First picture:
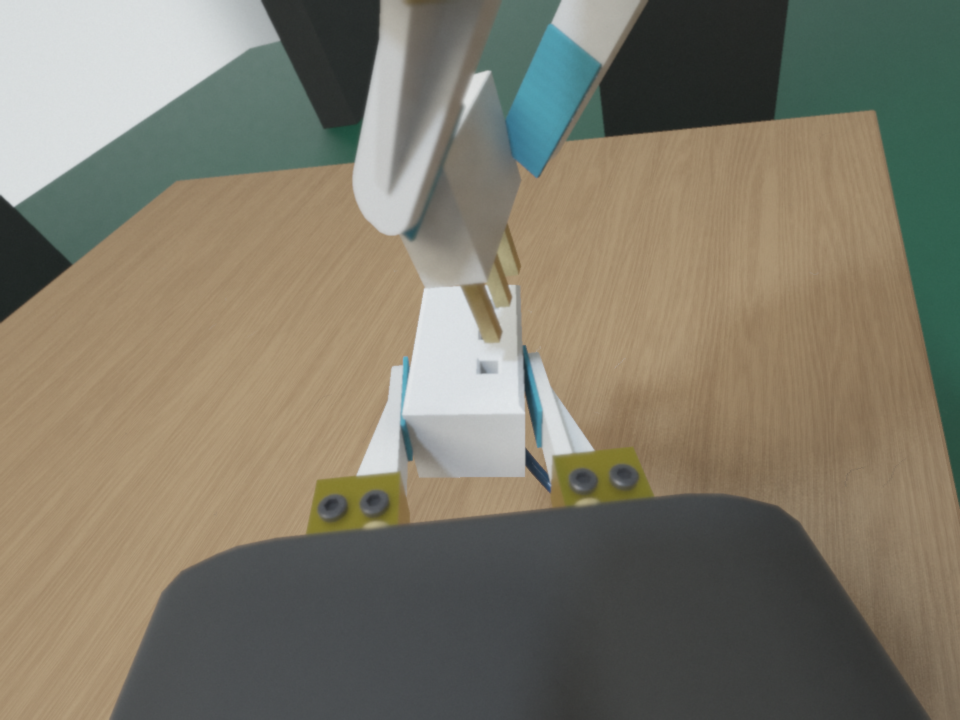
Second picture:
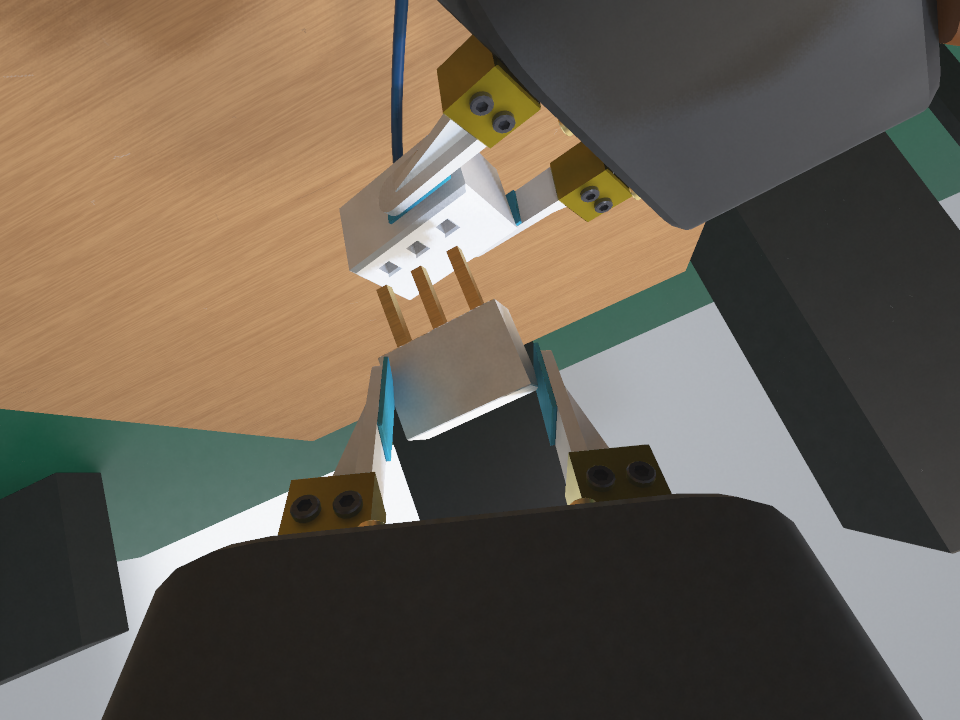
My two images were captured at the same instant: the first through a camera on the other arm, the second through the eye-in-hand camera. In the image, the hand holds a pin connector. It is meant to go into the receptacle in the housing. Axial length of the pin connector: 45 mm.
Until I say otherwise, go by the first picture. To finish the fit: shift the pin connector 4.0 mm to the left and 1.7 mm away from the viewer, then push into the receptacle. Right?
No. Tilt the pin connector's rear end 14.1° to the right, pivoting on its leading end. Turn it 11.7° anticlockwise, as seen from its rear end. Then make that move, and guide it straight in.

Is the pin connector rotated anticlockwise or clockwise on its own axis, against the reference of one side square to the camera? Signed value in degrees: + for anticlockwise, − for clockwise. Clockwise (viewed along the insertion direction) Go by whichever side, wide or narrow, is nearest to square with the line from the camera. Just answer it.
-24.3

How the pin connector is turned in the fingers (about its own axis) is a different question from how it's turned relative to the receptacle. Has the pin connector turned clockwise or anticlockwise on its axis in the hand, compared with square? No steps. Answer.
Anticlockwise
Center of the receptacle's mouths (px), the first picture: [489, 331]
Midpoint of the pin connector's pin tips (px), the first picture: [504, 302]
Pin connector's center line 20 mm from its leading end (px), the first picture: [478, 232]
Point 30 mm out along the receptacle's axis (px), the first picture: [482, 229]
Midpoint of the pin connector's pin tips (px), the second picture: [418, 269]
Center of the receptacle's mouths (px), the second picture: [416, 249]
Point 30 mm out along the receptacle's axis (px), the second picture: [436, 331]
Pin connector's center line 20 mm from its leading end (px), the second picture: [442, 330]
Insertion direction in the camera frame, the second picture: [-0.24, -0.87, 0.44]
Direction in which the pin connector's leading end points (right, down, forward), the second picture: [-0.37, -0.90, 0.23]
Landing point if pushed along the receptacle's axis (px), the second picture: [411, 241]
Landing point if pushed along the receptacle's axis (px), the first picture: [505, 335]
